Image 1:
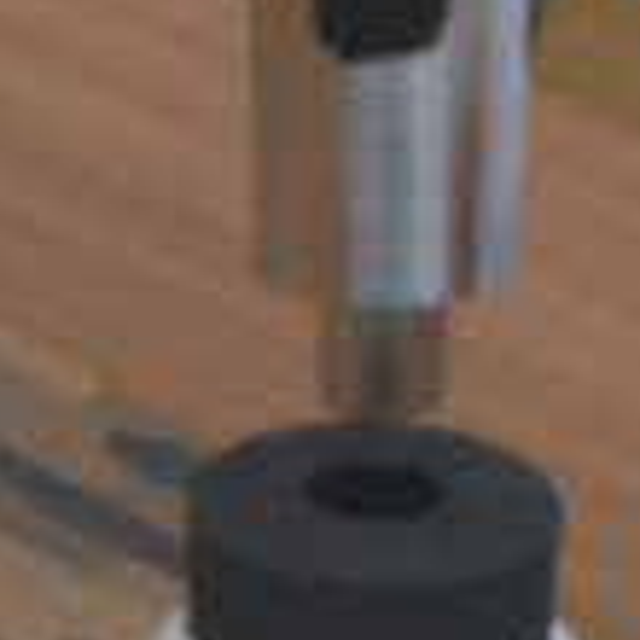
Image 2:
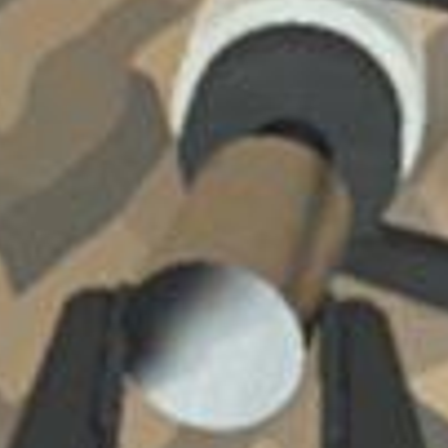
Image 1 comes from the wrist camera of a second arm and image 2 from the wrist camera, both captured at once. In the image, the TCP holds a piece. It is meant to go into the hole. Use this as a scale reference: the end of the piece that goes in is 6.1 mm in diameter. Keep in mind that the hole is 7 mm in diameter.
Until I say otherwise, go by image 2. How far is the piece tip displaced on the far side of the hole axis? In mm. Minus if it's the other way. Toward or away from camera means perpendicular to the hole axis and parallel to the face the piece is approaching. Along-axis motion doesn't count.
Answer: 0

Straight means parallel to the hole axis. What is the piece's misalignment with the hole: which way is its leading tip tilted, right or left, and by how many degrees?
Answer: Right, 6 degrees

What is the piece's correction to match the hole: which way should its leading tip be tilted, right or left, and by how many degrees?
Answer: Left, 6 degrees
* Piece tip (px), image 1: (382,401)
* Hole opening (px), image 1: (374,490)
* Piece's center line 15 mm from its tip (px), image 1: (386,82)
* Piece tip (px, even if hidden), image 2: (285,179)
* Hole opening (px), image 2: (289,157)
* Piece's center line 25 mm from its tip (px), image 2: (216,331)
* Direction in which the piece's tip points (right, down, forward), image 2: [0.24, -0.37, 0.90]
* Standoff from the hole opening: 5 mm
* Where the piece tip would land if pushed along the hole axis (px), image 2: (289,155)
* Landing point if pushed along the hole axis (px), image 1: (378,490)
